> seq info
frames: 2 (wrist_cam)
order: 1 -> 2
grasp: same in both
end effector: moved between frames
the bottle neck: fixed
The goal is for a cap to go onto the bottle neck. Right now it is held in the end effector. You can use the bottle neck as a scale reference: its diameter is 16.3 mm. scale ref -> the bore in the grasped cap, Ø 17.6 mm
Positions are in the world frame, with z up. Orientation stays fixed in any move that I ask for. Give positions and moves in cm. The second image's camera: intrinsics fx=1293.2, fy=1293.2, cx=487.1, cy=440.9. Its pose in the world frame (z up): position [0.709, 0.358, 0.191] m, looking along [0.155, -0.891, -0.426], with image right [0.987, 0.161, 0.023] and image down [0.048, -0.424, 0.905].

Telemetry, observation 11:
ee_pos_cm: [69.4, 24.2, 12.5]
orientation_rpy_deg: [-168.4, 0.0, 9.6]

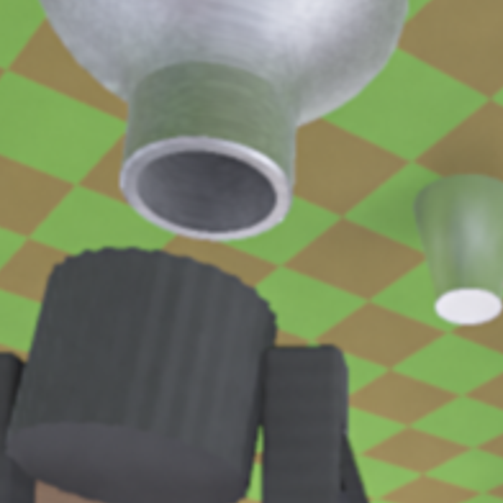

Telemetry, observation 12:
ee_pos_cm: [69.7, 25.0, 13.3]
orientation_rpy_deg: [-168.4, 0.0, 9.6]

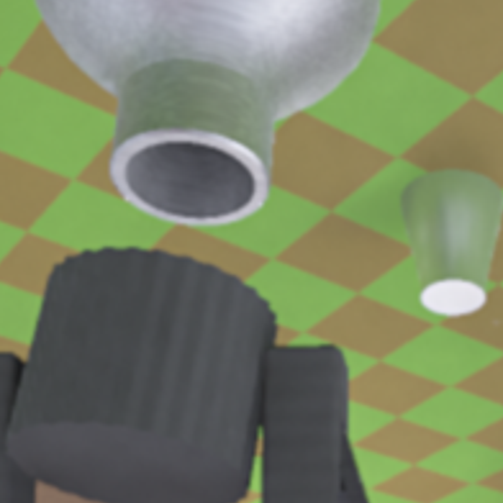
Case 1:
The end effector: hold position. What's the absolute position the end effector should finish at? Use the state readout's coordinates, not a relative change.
[69.7, 25.0, 13.3]
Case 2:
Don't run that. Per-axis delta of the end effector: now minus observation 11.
[0.3, 0.8, 0.8]
